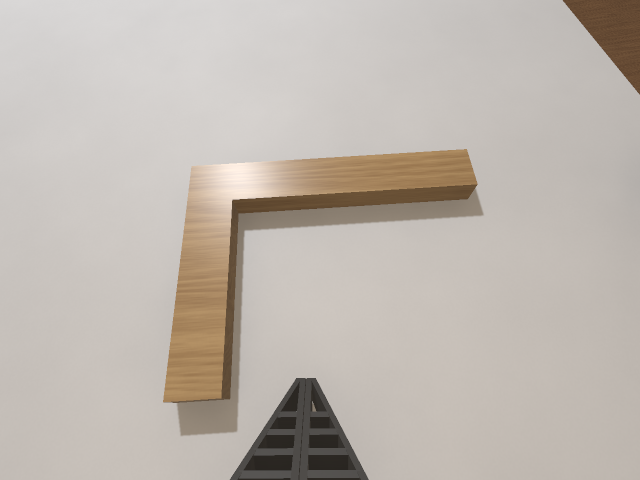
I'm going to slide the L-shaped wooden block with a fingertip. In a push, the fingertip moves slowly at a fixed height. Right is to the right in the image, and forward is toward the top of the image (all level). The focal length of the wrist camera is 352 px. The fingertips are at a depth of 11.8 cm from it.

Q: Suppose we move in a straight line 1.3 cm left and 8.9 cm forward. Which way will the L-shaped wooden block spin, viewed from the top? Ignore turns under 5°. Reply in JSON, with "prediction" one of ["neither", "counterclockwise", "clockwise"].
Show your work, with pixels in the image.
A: The push goes from (306, 387) to (280, 173).
In the image, it goes mostly up.
The center of mass is at (287, 221).
The push's line passes through the center of mass.
Pushing up, through the center of mass, slides it with almost no turn.
Answer: {"prediction": "neither"}
